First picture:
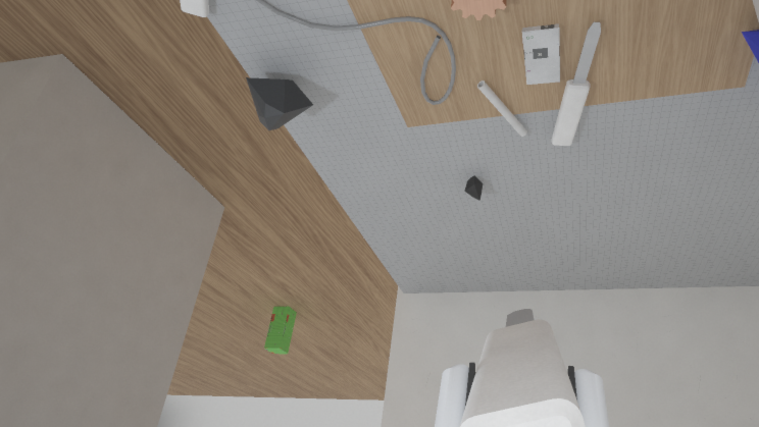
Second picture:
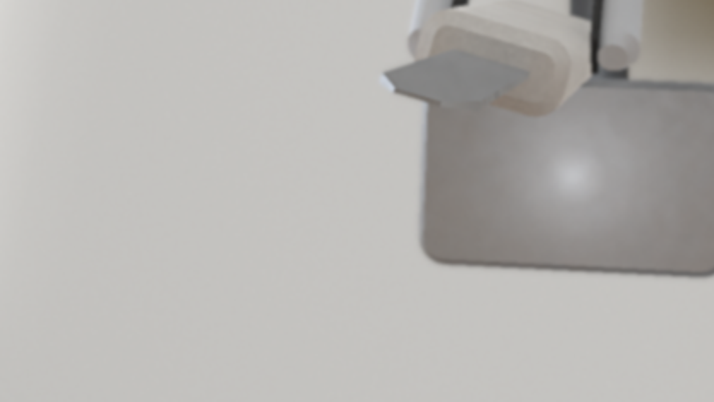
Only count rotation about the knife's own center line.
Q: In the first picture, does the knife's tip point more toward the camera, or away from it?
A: away
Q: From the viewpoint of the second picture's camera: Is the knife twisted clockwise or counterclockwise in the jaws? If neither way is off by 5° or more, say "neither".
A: clockwise
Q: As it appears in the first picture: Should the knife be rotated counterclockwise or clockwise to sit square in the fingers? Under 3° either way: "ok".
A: clockwise
